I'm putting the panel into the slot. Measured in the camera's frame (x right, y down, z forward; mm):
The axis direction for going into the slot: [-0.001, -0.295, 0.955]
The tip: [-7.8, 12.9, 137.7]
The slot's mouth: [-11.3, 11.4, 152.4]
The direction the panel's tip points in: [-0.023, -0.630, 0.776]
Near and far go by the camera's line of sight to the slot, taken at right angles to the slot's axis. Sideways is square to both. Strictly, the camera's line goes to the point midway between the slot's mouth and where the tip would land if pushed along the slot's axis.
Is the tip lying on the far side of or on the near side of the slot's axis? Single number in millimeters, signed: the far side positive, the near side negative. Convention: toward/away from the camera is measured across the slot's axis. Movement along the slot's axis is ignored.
-3.5
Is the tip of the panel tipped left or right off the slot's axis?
Left
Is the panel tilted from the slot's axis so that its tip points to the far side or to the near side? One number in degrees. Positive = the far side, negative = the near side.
-21
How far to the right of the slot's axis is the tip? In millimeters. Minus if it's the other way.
+2.9
